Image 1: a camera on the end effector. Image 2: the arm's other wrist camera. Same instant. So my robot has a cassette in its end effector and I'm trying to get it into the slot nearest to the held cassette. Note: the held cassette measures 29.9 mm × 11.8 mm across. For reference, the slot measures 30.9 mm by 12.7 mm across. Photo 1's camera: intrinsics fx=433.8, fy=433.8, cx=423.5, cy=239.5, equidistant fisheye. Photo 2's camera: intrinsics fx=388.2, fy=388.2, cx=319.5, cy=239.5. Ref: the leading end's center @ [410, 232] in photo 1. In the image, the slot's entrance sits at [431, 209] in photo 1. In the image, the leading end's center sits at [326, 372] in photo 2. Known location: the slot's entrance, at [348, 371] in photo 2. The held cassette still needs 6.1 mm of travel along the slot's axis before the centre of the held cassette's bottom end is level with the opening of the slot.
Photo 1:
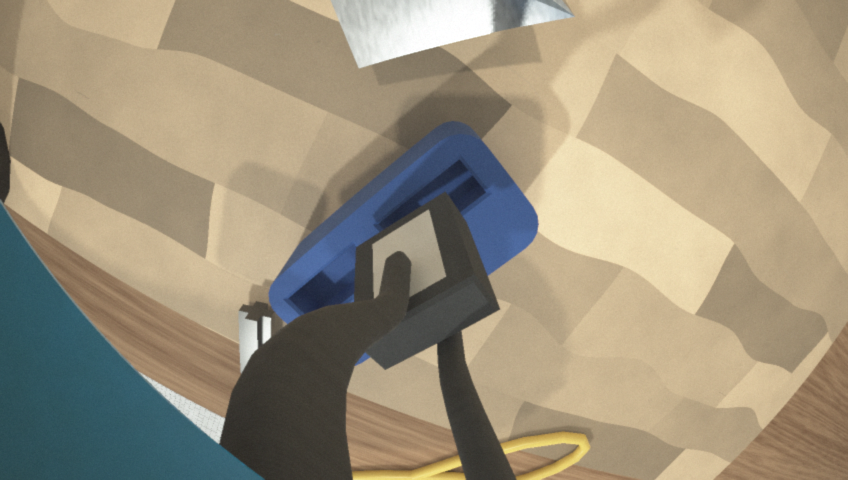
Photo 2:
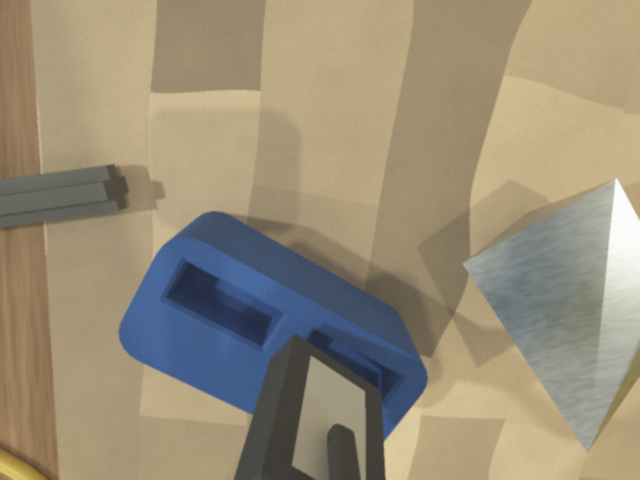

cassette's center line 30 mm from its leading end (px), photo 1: [422, 300]

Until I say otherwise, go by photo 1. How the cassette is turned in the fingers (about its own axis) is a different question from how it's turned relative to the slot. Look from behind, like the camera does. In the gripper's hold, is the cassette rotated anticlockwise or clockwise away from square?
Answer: It's rotated clockwise by 4 degrees.

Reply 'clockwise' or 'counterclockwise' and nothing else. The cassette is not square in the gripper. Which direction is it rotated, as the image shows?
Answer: clockwise
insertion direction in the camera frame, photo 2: [-0.02, -0.29, 0.96]
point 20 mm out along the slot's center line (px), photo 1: [433, 234]

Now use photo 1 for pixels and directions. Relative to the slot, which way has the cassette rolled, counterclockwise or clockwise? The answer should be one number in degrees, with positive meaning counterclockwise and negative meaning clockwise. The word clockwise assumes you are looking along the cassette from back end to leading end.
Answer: -7

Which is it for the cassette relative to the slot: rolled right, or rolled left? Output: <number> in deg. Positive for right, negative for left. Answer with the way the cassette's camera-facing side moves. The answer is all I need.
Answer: 7

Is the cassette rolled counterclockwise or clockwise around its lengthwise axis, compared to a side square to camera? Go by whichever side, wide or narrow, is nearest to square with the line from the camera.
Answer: counterclockwise
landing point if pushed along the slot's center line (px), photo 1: [411, 225]
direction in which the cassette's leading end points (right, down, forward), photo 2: [0.10, -0.43, 0.90]
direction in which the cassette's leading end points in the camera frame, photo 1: [-0.11, -0.52, 0.84]
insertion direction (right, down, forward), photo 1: [0.00, -0.38, 0.93]
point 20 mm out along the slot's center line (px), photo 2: [355, 420]

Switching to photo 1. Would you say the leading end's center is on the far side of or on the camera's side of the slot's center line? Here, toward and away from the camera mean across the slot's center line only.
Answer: far side

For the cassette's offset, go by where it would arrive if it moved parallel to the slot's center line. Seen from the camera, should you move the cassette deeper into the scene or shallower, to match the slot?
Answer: Shallower

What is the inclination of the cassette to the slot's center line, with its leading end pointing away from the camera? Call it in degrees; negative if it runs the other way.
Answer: -10

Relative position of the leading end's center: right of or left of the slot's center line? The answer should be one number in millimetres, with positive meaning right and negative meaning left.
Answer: -5.9

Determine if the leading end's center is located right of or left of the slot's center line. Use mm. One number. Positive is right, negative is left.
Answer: -5.9
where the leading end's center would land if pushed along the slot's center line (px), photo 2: [325, 359]

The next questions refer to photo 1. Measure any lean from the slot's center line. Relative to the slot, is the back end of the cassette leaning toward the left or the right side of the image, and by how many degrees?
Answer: Toward the right side, 7 degrees

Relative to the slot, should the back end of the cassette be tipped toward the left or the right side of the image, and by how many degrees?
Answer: Toward the left side, 7 degrees
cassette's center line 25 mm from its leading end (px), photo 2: [316, 455]

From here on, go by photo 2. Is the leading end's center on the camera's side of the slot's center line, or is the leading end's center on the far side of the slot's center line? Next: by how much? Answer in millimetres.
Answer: camera's side, 4.7 mm

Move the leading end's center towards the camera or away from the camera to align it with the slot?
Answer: away
